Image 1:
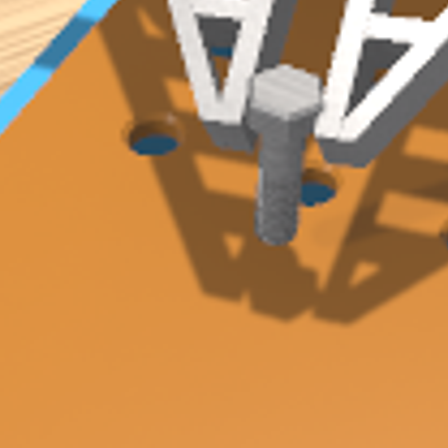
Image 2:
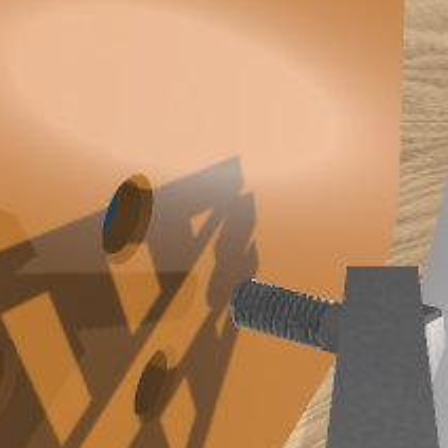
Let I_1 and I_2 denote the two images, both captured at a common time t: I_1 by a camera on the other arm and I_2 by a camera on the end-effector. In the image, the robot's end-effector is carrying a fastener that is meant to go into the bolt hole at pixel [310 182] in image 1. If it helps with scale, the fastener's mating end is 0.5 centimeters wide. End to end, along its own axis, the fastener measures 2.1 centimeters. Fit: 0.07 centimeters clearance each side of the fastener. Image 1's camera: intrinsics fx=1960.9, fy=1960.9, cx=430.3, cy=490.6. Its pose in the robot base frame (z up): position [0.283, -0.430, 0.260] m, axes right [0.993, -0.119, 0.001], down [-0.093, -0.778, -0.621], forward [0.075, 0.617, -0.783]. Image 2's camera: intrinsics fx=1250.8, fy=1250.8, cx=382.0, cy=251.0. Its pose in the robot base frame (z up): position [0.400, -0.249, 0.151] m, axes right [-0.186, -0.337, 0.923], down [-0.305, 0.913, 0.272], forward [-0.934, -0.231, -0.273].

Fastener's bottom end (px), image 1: [275, 230]
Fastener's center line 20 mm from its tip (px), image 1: [286, 92]
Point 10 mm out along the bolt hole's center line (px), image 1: [306, 117]
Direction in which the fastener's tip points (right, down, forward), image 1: [-0.12, 0.62, 0.78]
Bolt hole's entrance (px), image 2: [156, 384]
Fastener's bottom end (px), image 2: [242, 301]
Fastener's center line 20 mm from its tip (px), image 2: [424, 352]
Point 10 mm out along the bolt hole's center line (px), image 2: [250, 417]
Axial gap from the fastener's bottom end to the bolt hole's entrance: 3 mm
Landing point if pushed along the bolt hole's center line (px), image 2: [213, 292]
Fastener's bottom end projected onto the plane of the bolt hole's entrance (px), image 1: [277, 251]

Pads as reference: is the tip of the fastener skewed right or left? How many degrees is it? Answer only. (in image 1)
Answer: Left, 9°

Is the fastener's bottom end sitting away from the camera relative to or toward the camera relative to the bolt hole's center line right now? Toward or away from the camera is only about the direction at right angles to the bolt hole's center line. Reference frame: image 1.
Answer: Toward

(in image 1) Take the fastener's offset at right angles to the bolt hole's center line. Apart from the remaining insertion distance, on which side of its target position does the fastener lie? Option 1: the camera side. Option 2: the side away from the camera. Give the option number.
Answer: 1
